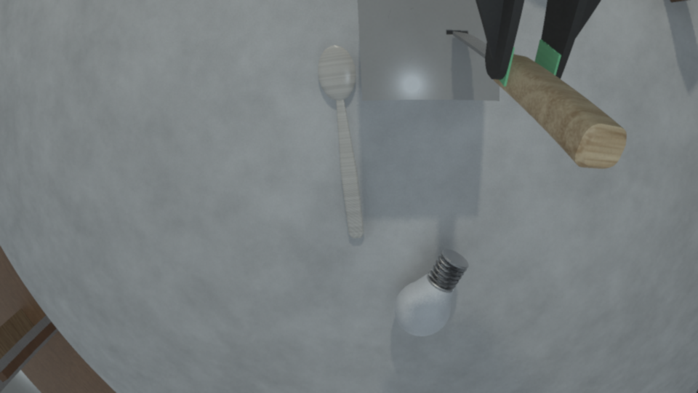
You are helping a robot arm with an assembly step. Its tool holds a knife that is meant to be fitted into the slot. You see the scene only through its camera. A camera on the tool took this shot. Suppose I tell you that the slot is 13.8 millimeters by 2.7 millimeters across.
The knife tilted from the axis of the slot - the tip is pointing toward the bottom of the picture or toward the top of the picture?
Up
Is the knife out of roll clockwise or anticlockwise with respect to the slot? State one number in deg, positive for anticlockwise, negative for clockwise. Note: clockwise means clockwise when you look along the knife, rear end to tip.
-6
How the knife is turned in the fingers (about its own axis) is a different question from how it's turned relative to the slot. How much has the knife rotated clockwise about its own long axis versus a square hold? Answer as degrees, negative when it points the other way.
4
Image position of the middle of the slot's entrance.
x=457, y=32
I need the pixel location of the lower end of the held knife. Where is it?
x=459, y=32
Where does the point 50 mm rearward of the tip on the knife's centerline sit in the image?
x=493, y=55
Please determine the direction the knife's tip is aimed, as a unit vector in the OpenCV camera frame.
[-0.04, -0.63, 0.78]
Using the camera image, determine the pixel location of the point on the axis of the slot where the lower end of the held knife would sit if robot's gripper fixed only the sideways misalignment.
x=457, y=32
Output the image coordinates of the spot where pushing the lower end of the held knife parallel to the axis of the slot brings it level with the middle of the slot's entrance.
x=458, y=32
